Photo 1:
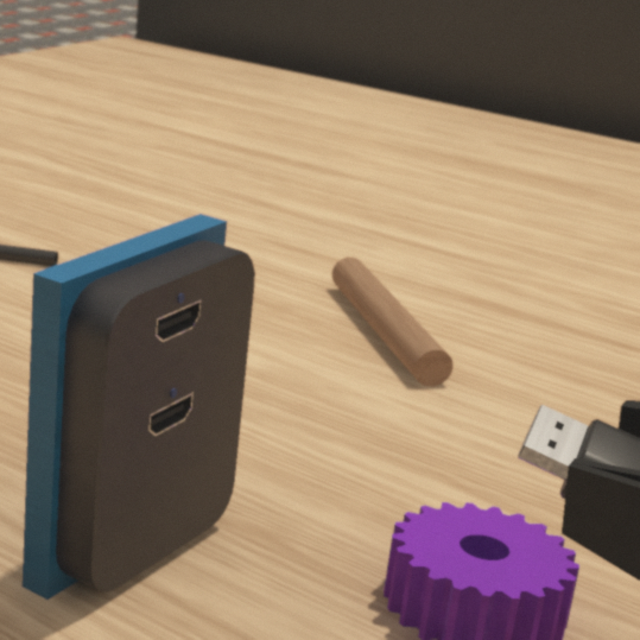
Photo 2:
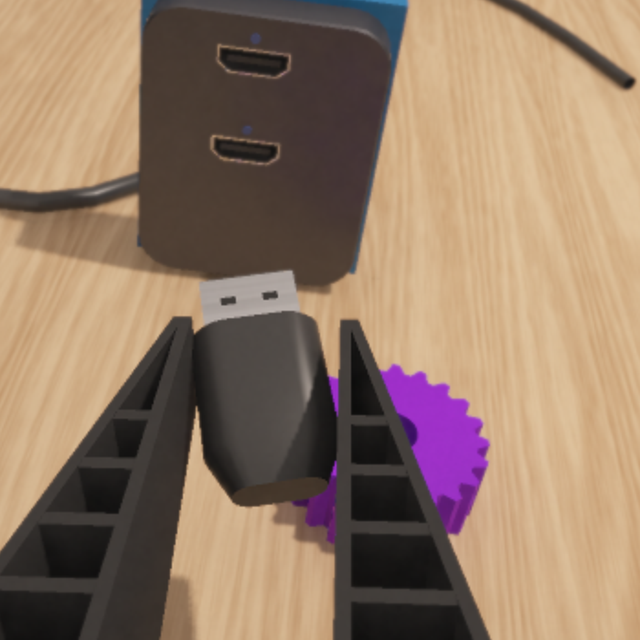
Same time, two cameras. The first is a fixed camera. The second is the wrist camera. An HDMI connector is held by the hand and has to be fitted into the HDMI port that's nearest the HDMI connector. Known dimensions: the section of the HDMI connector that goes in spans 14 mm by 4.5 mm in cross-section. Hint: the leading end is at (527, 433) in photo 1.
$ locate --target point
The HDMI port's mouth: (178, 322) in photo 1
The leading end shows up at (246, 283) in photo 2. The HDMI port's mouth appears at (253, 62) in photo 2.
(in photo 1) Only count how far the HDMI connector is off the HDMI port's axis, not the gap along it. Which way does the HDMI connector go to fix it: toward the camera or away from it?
Toward the camera, 6 mm.

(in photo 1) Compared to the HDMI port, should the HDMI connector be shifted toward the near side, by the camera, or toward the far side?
Toward the near side, 6 mm.
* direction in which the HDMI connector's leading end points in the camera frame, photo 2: [-0.16, -0.81, 0.56]
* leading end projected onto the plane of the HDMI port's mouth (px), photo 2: (279, 71)

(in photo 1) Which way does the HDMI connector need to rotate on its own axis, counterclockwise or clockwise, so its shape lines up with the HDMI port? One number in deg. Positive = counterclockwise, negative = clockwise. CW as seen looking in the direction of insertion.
-8
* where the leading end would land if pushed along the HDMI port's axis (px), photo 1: (193, 321)
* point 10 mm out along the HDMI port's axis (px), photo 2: (249, 84)
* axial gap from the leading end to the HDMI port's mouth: 73 mm

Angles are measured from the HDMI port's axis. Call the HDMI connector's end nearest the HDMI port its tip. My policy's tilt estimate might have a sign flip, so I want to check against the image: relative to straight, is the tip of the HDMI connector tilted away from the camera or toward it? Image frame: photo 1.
The tip is tilted toward the camera.
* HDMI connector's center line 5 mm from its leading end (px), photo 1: (554, 446)

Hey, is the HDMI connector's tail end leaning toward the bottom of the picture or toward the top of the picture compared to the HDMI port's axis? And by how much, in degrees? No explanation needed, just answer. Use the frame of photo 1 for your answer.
7 deg down

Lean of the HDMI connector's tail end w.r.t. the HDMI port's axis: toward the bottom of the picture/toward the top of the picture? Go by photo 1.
down

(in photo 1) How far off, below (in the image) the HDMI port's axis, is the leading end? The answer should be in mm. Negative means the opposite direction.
-1

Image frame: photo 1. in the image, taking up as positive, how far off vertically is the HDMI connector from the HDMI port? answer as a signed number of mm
+1 mm
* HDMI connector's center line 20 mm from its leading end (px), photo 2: (264, 399)
